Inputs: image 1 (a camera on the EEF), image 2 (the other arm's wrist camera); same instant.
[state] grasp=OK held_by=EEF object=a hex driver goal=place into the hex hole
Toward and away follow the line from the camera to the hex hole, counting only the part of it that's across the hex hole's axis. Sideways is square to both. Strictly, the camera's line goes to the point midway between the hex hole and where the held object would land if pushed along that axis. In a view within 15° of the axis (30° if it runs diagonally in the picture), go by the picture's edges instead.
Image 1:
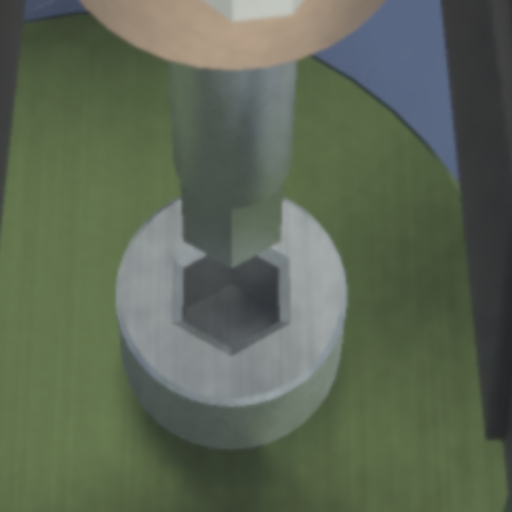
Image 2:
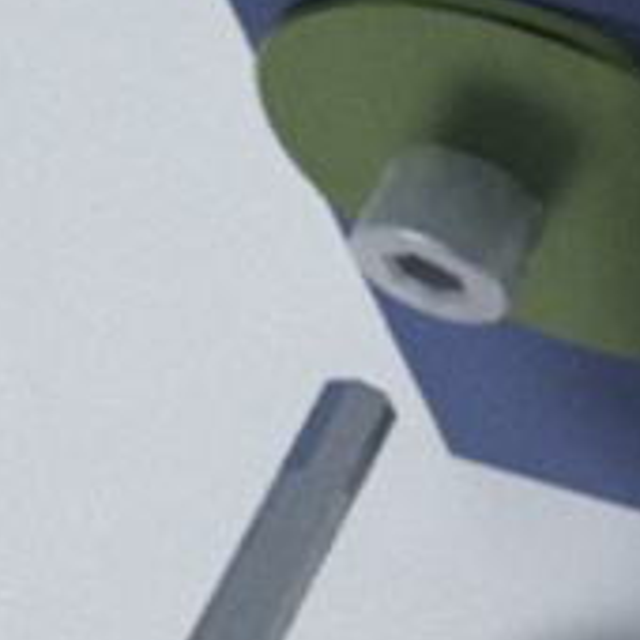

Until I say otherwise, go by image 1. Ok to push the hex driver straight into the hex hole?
Yes. It's lined up and straight, so slide it straight in.
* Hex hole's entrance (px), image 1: [231, 290]
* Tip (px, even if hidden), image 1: [232, 217]
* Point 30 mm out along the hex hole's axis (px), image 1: [232, 104]
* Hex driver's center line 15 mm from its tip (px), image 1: [232, 118]
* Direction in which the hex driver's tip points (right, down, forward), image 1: [-0.01, 0.56, 0.83]
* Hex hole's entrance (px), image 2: [425, 278]
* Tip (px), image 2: [364, 394]
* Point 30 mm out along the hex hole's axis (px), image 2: [277, 559]
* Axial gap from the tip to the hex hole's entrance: 13 mm
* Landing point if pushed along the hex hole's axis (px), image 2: [425, 278]
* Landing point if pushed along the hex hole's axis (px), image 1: [231, 290]
